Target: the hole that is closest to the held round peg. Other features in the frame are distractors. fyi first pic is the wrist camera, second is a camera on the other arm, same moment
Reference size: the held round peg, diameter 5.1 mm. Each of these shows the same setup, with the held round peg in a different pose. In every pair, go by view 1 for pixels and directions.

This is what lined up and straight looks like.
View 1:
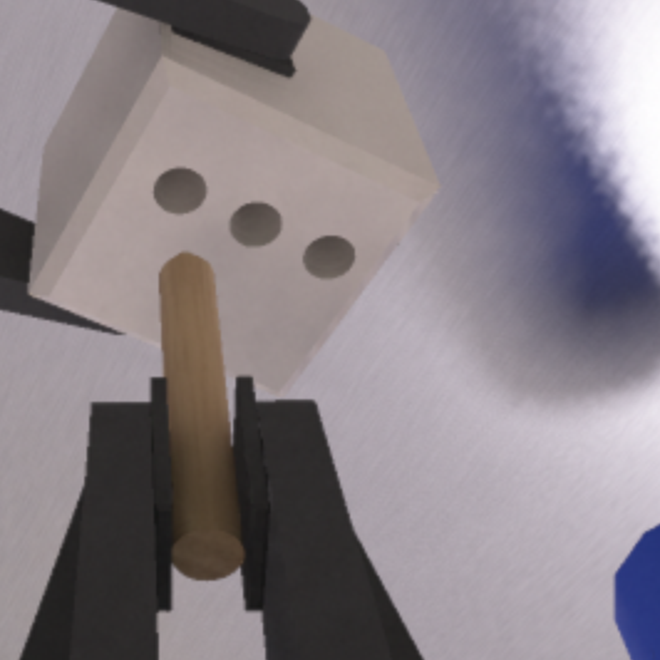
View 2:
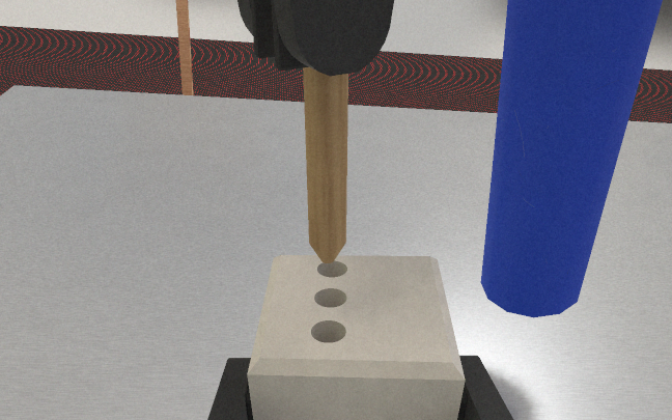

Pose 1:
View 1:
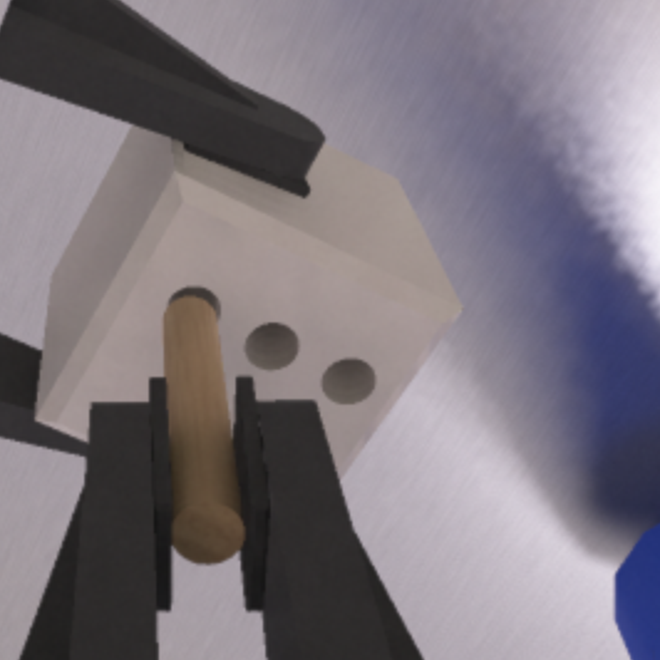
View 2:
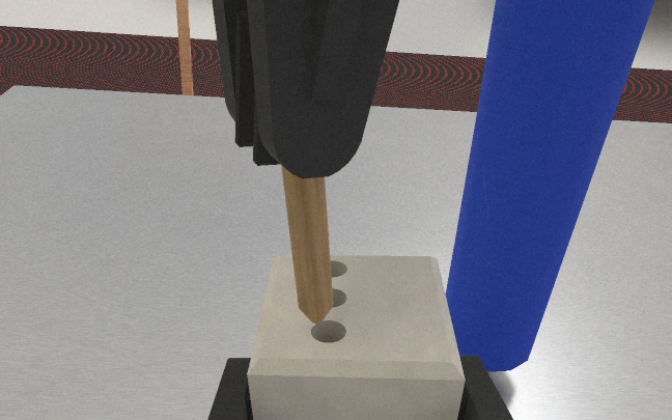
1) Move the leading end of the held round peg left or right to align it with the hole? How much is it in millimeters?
Right, 0.4 mm

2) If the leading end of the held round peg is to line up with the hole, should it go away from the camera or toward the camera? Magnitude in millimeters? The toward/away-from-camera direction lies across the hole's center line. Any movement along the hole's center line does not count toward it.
Away, 2.2 mm

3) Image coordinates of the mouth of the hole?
[193, 311]

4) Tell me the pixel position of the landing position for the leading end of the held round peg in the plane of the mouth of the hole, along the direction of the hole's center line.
[186, 291]

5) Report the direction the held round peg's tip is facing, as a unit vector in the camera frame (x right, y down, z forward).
[0.04, -0.40, 0.91]

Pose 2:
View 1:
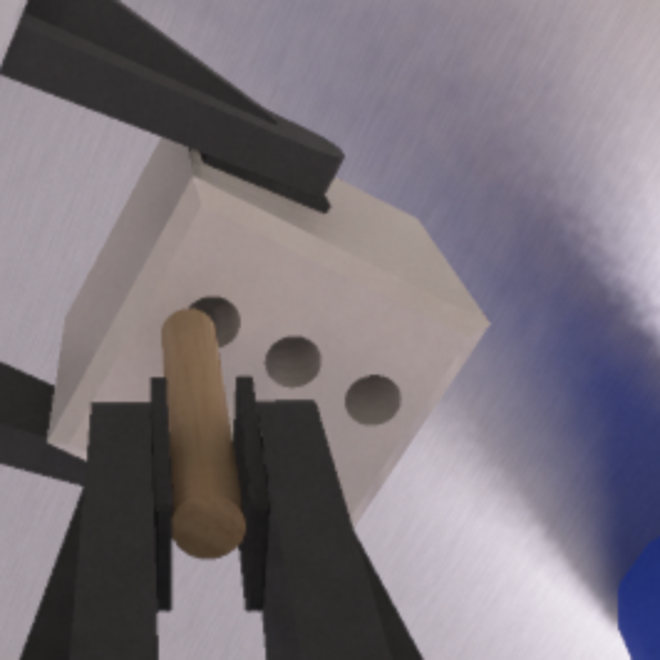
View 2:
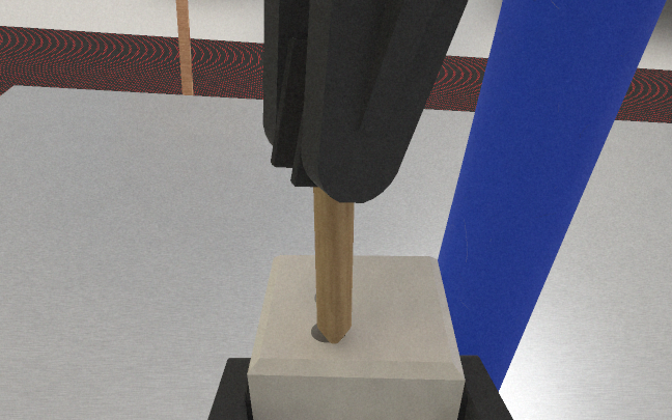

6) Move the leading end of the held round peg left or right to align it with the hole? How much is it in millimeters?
Right, 2.3 mm

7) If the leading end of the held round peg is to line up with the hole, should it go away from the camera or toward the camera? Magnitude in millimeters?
Away, 0.5 mm

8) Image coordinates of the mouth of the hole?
[212, 322]

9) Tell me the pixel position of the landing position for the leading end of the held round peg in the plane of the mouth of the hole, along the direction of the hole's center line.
[187, 321]

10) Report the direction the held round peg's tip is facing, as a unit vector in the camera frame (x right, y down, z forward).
[0.04, -0.36, 0.93]

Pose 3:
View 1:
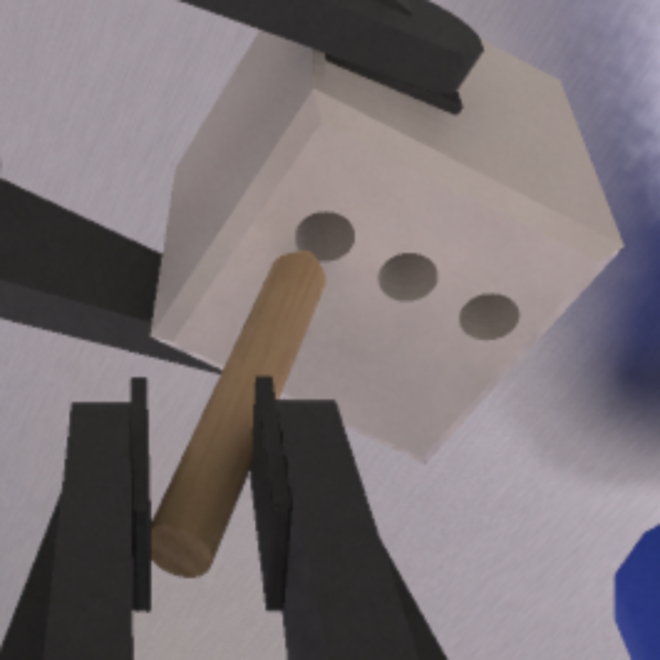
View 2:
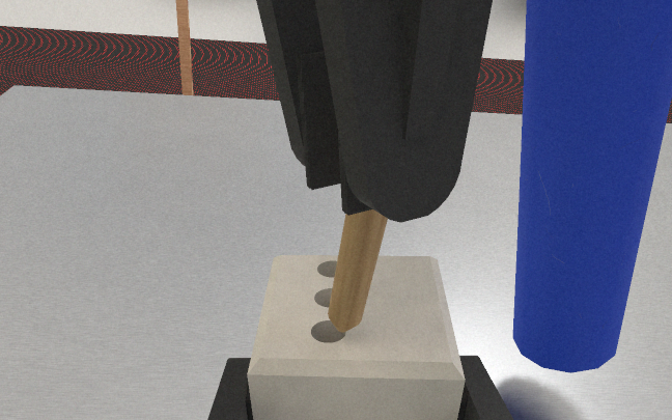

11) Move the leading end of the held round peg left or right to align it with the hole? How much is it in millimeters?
Right, 1.8 mm

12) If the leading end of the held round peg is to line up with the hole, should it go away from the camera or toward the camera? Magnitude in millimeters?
Toward, 1.4 mm

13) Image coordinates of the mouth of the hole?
[324, 237]

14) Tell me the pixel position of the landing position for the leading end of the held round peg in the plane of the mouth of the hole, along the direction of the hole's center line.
[305, 250]

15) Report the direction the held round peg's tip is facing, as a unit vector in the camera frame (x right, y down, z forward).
[0.37, -0.57, 0.74]

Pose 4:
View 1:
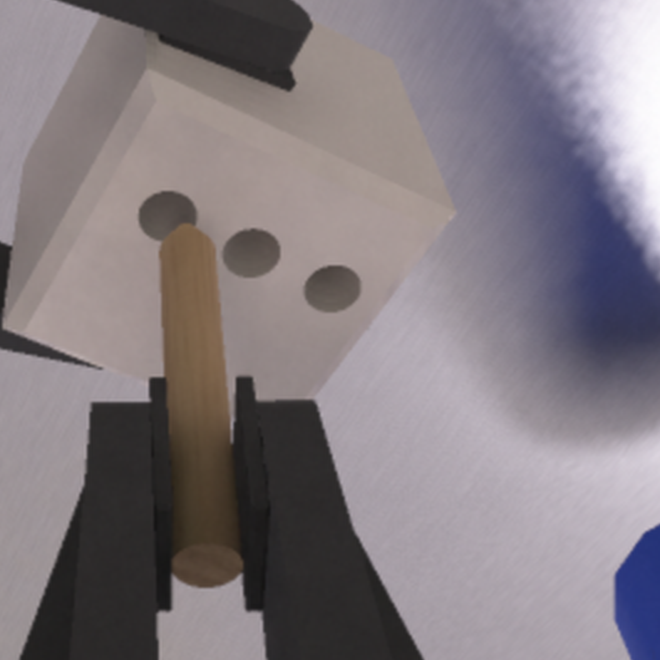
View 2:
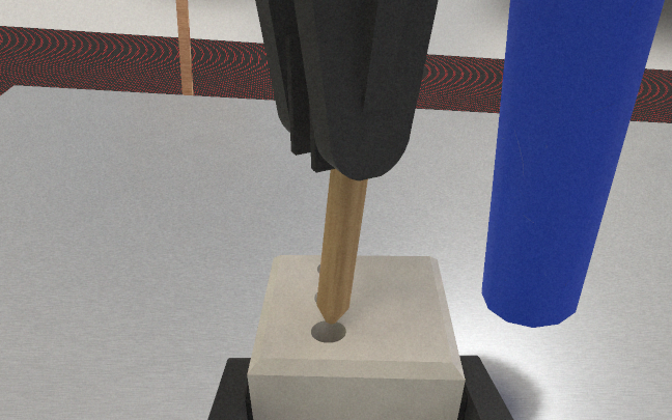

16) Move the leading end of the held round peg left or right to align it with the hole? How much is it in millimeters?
Left, 1.6 mm

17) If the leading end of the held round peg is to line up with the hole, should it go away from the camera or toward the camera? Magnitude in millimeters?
Toward, 1.4 mm

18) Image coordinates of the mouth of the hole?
[167, 216]

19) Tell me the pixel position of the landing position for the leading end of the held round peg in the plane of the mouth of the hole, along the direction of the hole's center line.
[185, 228]

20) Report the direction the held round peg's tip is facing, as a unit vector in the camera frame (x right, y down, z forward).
[0.02, -0.66, 0.75]
